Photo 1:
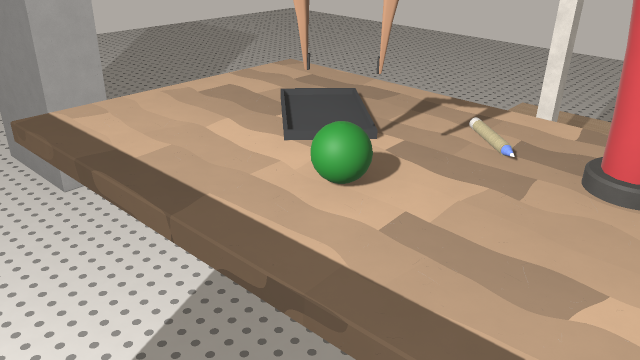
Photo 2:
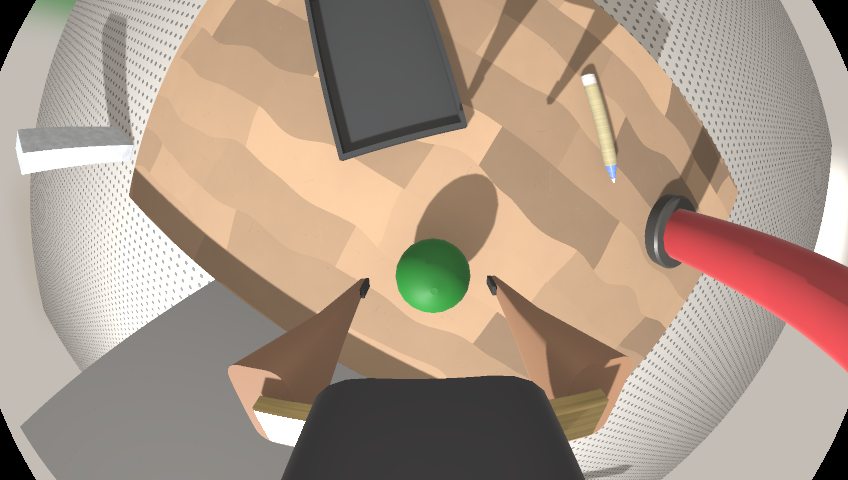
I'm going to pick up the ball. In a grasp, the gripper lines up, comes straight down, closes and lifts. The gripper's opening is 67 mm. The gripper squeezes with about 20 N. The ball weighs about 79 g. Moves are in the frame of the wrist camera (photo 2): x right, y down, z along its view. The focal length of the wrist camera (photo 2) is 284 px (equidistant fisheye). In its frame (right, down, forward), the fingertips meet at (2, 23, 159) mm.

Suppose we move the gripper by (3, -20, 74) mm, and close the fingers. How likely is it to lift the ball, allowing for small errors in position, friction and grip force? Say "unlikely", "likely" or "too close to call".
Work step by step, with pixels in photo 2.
Open fingertips: (390, 245) and (471, 243)
Their height above the table: 32 mm
Way in: clear.
The fingers overlap it by 19 mm from their tips.
They meet a corner or a slope.
That's too steep for friction to hold.
Answer: unlikely
